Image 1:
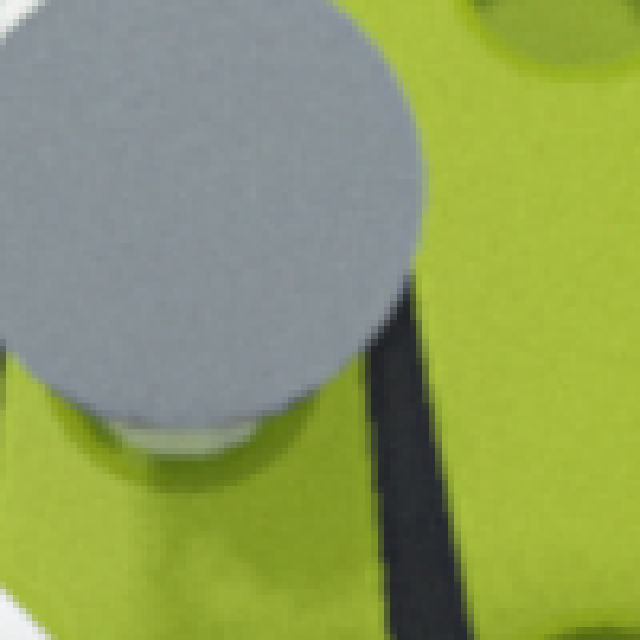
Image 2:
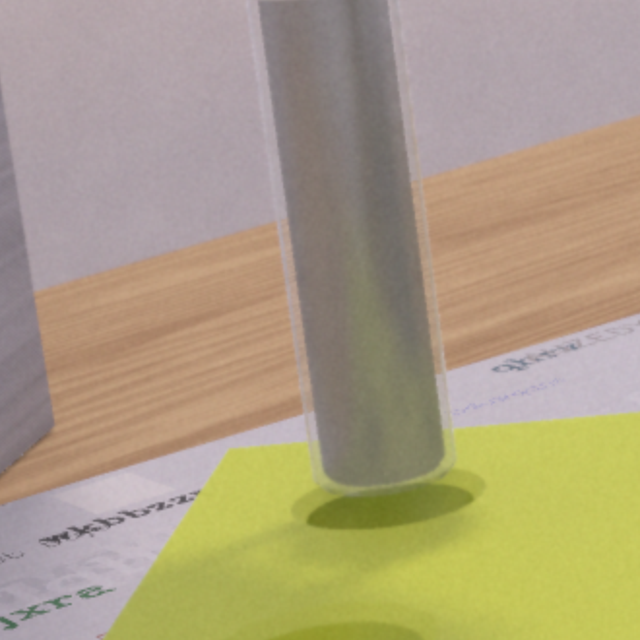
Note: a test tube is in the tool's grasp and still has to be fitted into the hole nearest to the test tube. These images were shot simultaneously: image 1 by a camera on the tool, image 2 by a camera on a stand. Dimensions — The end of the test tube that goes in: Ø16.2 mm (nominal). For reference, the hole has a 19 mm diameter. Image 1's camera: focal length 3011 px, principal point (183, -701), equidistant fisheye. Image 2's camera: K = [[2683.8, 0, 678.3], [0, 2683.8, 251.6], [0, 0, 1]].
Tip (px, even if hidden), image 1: (183, 351)
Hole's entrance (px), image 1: (182, 353)
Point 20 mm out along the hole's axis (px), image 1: (183, 336)
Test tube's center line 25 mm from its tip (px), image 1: (183, 329)
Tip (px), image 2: (386, 475)
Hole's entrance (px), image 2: (388, 497)
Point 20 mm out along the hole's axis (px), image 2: (366, 325)
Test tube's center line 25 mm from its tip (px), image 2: (357, 259)
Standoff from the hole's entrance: 2.5 mm
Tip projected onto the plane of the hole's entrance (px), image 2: (388, 497)
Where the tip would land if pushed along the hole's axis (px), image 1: (183, 353)
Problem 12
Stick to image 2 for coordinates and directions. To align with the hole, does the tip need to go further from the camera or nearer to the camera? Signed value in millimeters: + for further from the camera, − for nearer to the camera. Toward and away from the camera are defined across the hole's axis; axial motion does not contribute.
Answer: 0.0
